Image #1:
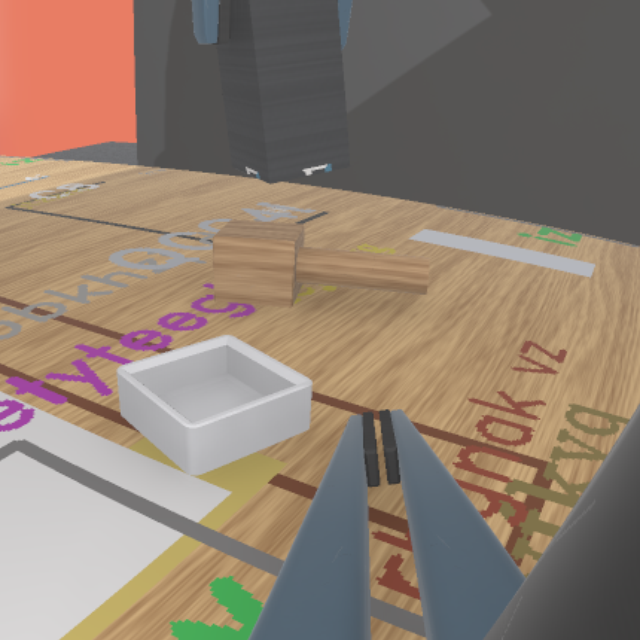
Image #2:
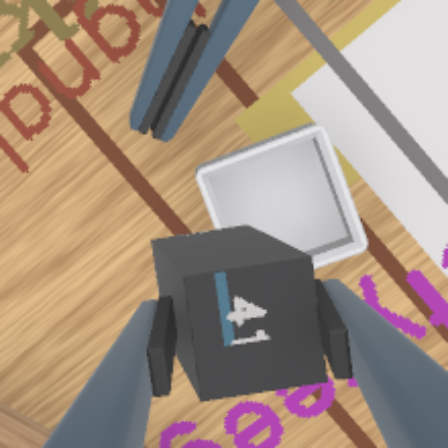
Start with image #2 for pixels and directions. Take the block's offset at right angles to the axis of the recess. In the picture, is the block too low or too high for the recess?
It's too low in the picture.
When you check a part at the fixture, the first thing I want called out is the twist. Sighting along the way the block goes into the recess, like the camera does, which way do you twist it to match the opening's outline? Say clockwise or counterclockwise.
counterclockwise
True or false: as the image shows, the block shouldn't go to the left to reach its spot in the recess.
True
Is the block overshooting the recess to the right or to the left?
left
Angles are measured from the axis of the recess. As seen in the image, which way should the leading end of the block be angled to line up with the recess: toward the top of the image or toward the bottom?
top
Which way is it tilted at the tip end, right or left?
left
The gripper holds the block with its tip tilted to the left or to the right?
The tip is tilted to the left.
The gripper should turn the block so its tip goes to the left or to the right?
So the tip goes to the right.
